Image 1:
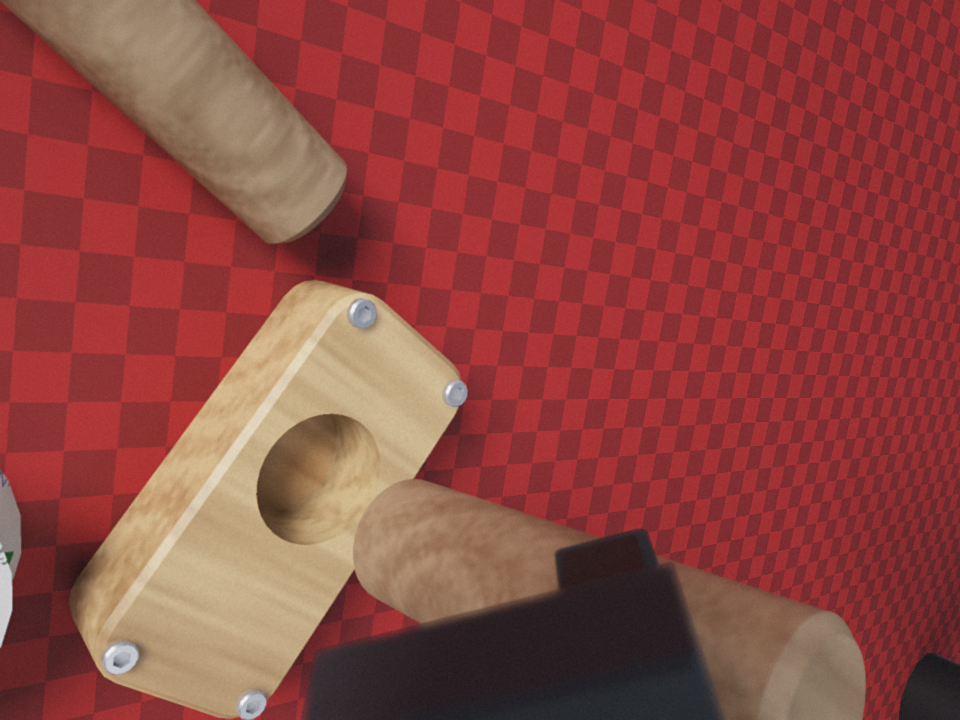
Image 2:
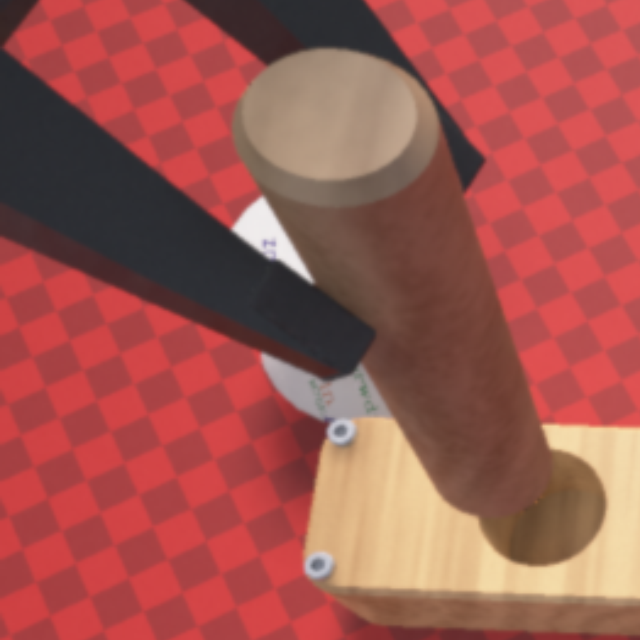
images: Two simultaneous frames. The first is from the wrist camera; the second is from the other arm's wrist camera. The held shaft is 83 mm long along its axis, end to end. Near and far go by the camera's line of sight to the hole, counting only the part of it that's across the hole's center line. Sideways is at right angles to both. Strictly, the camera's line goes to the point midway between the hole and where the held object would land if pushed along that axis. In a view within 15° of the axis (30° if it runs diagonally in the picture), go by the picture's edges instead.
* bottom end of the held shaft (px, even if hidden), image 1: (400, 537)
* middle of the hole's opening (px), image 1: (321, 479)

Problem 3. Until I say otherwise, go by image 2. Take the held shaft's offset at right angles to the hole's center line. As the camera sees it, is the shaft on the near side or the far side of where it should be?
the near side

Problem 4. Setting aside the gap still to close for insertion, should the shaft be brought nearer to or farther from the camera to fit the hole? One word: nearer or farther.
farther
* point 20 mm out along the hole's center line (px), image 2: (511, 464)
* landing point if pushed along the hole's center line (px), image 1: (334, 492)
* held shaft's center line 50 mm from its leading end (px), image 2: (416, 299)
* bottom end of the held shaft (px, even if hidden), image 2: (493, 469)
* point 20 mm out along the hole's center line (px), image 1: (369, 512)
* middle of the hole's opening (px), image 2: (542, 506)

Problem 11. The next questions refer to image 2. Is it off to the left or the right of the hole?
left

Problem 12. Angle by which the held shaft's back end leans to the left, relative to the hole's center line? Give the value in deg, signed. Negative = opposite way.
-7

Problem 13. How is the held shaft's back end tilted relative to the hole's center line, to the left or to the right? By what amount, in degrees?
right, 7°
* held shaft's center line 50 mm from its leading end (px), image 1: (600, 624)
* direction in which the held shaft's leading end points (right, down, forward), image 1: [-0.65, -0.08, 0.76]
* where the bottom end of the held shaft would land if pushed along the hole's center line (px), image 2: (536, 525)

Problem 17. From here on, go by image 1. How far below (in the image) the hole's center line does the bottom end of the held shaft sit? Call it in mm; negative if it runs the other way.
0.6
